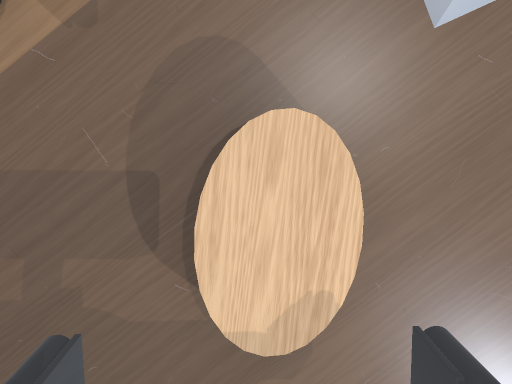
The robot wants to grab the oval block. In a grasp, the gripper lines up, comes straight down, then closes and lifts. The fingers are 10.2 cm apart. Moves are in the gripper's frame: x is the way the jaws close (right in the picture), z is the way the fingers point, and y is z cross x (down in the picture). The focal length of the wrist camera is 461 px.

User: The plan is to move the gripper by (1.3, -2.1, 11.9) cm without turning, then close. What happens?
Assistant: It's held firmly, and lifts cleanly.

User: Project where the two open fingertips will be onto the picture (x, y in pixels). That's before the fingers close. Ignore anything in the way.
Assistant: (178, 223) and (359, 219)
